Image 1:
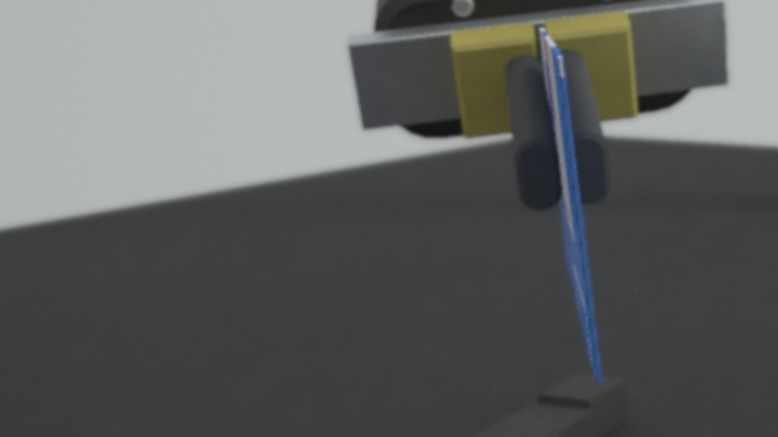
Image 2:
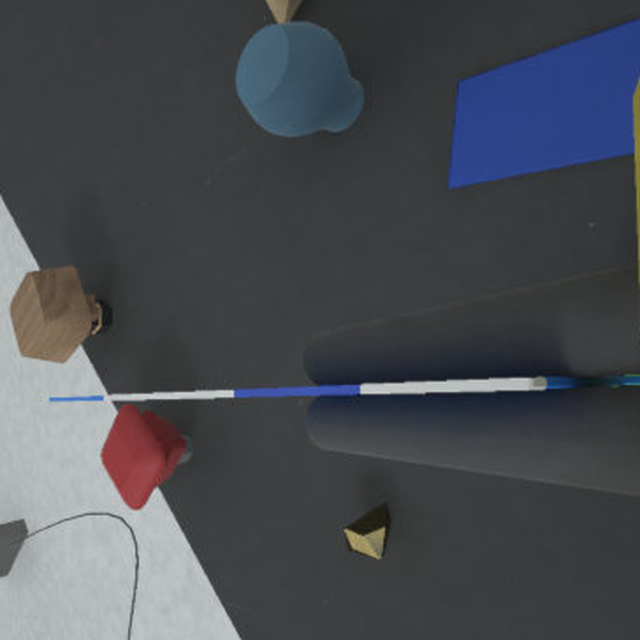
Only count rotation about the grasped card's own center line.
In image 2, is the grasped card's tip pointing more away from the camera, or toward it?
away

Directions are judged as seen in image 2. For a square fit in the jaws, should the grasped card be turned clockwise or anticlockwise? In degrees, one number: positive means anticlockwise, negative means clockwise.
0.0
